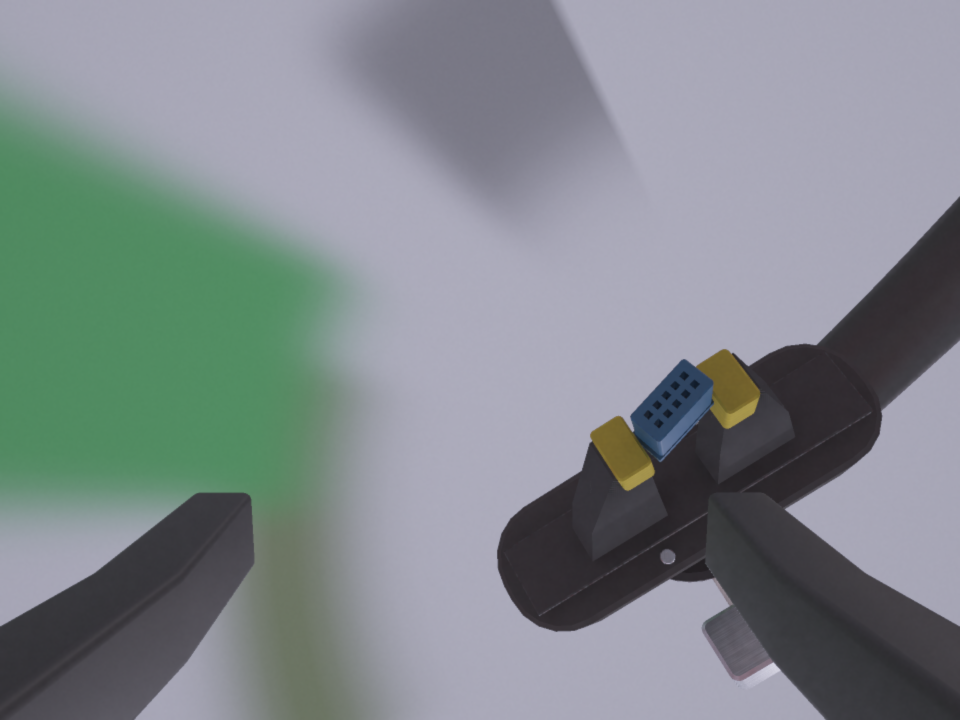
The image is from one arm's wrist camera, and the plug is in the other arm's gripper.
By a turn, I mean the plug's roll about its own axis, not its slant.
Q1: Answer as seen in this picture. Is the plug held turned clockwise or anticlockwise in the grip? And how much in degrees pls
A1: 15.4° anticlockwise
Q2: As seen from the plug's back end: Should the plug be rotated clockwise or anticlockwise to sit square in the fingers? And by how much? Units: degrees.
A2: 15.4° anticlockwise
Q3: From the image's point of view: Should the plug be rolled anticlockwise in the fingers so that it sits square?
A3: no
